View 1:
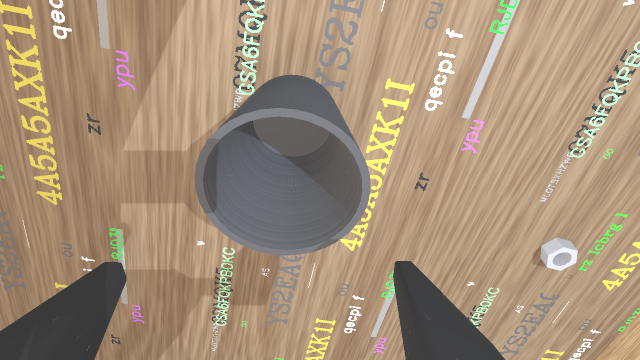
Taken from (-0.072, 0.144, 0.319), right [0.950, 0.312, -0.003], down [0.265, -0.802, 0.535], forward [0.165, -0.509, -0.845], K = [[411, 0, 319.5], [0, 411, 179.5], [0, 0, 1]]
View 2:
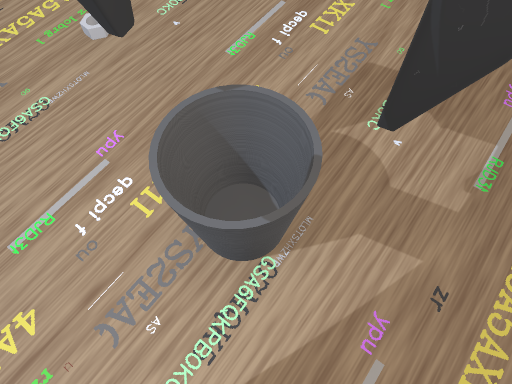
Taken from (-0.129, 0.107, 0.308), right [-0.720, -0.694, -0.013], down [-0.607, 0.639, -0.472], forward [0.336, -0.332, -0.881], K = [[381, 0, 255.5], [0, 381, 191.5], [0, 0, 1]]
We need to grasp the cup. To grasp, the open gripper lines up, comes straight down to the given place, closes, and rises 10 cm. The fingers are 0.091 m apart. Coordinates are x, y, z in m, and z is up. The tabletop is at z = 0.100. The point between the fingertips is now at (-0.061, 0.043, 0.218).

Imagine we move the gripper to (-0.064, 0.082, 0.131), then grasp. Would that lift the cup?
No

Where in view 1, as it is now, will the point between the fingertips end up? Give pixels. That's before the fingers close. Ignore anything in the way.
(294, 76)

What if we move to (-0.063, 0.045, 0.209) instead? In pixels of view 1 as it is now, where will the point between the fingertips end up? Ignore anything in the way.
(257, 247)

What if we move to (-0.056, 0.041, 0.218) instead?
(269, 277)

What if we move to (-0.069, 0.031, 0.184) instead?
(243, 226)
